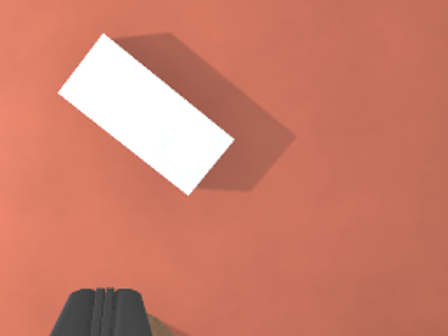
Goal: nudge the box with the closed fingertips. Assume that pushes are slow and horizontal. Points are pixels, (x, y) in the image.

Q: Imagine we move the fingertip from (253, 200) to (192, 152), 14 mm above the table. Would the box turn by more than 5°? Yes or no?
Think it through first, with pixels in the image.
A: In the image, it goes mostly left.
The center of mass is at (147, 115).
The push's line passes through the center of mass.
Pushing left, through the center of mass, slides it with almost no turn.
Answer: No
